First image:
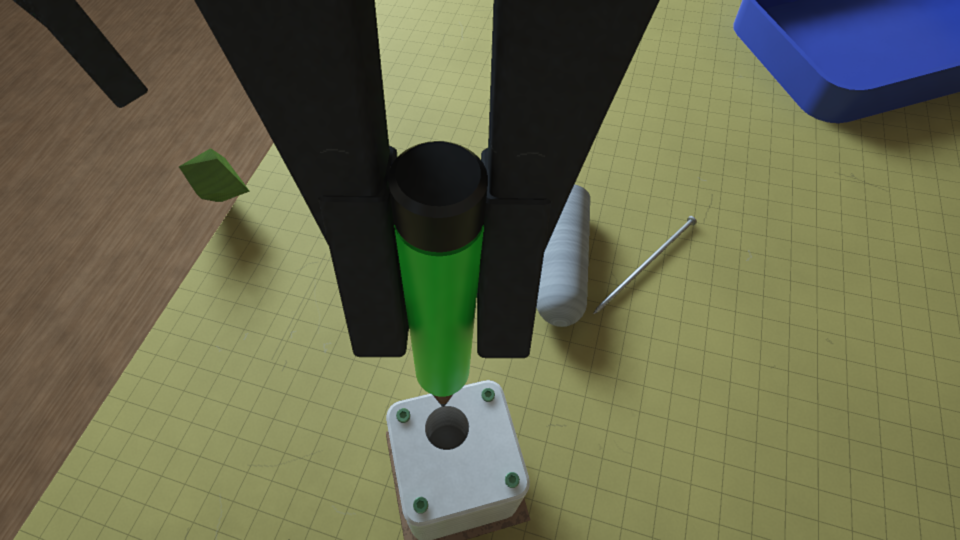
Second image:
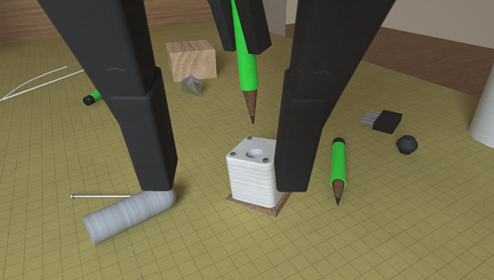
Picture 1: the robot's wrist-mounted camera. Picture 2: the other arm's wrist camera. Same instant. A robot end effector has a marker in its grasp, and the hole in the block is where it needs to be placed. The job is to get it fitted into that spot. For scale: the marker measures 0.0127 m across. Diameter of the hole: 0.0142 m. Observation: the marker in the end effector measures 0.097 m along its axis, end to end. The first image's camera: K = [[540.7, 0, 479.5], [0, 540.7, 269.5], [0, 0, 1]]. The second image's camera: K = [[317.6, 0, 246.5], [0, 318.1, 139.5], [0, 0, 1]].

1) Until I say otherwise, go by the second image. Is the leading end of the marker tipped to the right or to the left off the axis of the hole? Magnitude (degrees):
left, 1 degree
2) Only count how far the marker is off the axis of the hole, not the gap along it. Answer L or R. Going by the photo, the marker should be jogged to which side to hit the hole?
L
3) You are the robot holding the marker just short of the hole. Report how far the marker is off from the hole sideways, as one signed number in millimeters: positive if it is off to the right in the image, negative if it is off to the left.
+1.2 mm
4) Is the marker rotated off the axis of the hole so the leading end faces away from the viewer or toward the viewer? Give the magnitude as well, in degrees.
toward, 1 degree
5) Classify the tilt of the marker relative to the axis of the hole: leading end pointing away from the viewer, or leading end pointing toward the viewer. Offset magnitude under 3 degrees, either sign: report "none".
none
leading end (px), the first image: [443, 404]
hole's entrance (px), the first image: [447, 427]
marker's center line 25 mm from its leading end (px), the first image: [442, 373]
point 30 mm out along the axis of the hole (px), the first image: [446, 395]
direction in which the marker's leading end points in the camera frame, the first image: [-0.05, 0.51, 0.86]
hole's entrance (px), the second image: [254, 153]
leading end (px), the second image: [253, 123]
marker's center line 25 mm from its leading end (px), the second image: [250, 90]
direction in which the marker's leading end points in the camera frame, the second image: [0.10, 0.90, 0.43]
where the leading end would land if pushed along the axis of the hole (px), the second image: [256, 153]
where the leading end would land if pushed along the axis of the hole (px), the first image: [444, 430]
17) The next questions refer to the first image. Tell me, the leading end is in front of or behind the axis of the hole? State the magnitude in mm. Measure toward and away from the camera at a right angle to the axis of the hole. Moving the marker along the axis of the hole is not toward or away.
in front, 0.8 mm
